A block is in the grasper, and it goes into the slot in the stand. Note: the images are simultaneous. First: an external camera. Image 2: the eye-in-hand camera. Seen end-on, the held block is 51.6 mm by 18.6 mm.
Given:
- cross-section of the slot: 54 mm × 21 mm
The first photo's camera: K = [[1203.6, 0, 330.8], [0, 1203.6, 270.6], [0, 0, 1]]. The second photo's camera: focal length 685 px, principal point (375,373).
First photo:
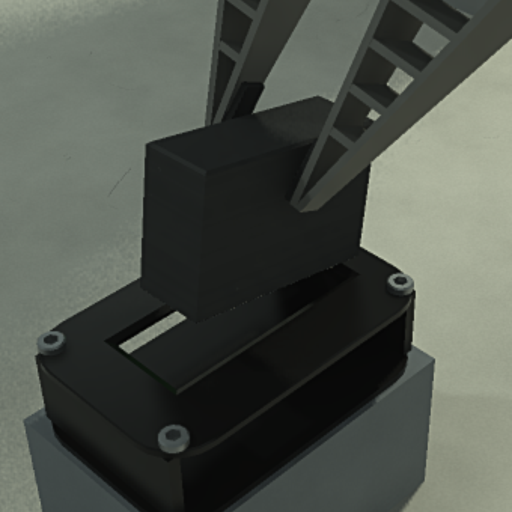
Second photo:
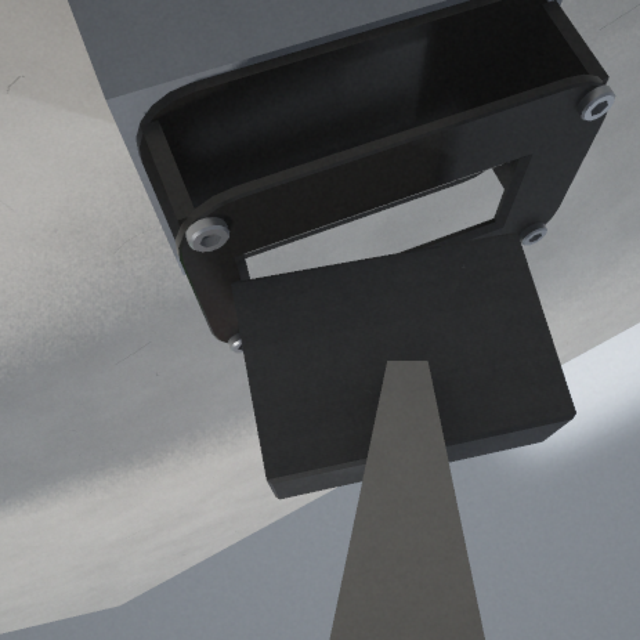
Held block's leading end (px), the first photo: (254,273)
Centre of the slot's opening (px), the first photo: (236,306)
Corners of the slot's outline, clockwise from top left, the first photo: (115,340), (287,237), (349,274), (176,386)
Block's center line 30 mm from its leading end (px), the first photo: (264,153)
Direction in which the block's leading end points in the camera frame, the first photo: [-0.11, 0.87, 0.48]
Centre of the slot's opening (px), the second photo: (386,240)
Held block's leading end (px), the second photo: (374,278)
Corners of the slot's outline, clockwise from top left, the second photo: (246,259), (521,162), (497,225), (259,312)
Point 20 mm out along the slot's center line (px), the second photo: (430,327)
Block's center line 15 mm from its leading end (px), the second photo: (392,351)
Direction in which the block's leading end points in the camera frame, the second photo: [-0.22, -0.93, 0.29]
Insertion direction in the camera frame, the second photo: [-0.40, -0.86, 0.31]
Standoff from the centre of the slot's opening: 6.9 mm
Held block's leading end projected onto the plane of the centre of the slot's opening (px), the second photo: (359,248)
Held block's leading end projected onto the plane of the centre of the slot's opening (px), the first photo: (254,296)
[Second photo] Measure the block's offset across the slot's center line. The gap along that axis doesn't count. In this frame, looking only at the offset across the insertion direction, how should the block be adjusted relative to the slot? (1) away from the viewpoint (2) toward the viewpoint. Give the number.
1
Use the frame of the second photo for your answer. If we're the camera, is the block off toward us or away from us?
toward us
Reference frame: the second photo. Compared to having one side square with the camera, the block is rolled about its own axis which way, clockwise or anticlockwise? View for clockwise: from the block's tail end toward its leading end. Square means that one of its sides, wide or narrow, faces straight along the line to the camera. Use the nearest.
Clockwise
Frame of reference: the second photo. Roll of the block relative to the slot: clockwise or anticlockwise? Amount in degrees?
0°
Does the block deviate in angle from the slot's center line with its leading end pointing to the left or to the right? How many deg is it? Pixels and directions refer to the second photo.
Right, 11°
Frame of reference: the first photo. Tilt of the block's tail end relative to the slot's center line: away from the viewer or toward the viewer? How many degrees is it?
Away, 9°
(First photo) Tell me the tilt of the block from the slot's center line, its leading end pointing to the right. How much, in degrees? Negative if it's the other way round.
-6
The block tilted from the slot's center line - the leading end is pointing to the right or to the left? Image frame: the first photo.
Left
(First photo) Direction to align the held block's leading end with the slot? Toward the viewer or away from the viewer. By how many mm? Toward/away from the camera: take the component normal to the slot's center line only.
Toward, 3.4 mm
